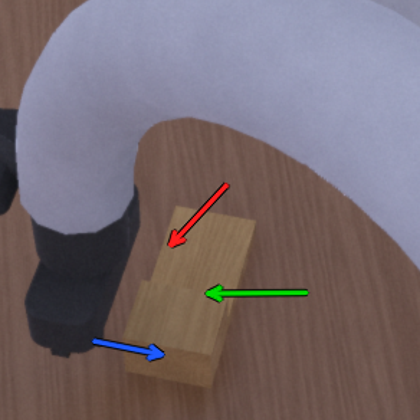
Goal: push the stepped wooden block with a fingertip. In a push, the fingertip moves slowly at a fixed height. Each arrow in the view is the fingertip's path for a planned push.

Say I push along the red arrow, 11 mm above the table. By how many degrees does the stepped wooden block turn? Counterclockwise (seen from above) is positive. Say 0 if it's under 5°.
12
